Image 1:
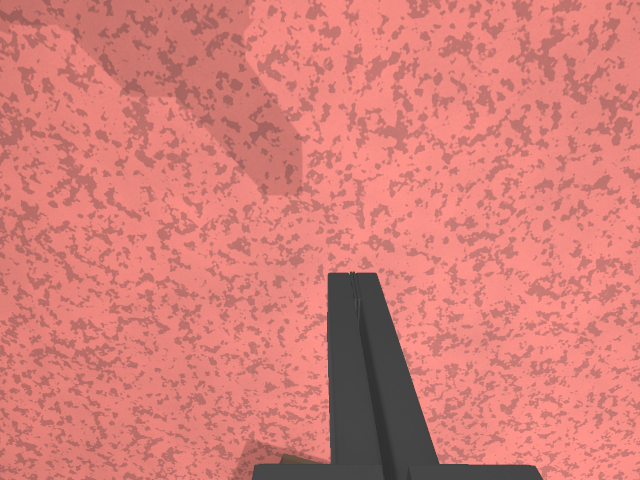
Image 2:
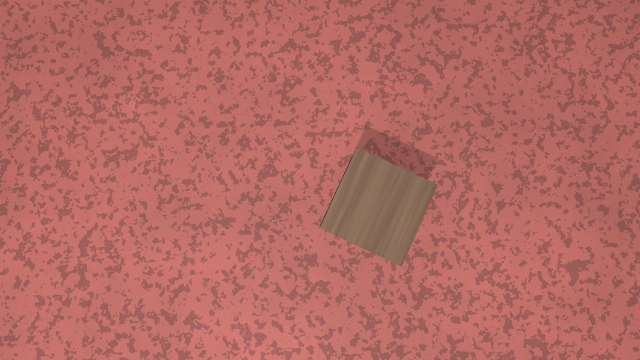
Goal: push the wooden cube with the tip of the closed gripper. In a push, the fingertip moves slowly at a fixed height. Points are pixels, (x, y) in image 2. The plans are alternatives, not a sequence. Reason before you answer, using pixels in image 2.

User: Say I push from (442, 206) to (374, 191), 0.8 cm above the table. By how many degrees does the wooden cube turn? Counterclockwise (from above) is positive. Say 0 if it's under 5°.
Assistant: Center of mass: (373, 207)
Looking along the push, its line passes 1.0 cm right of the center of mass.
Pushing on the right turns it counterclockwise.
Answer: 38

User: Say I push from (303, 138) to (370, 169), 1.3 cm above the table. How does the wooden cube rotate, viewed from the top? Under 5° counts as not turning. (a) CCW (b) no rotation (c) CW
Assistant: Center of mass: (373, 207)
Looking along the push, its line passes 2.0 cm left of the center of mass.
Pushing on the left turns it clockwise.
Answer: c

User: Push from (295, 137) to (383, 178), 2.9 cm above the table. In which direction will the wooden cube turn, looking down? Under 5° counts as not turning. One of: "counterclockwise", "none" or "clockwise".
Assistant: Center of mass: (373, 207)
Looking along the push, its line passes 1.6 cm left of the center of mass.
Pushing on the left turns it clockwise.
Answer: clockwise

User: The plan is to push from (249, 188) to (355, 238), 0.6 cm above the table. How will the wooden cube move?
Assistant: Center of mass: (373, 207)
Looking along the push, its line passes 2.0 cm right of the center of mass.
Pushing on the right turns it counterclockwise.
Answer: It slides, and turns counterclockwise by about 45° (seen from above).

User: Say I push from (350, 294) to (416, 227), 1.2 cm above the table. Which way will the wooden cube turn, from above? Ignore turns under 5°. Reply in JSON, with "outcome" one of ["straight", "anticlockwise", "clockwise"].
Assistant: Center of mass: (373, 207)
Looking along the push, its line passes 2.6 cm right of the center of mass.
Pushing on the right turns it counterclockwise.
Answer: {"outcome": "anticlockwise"}
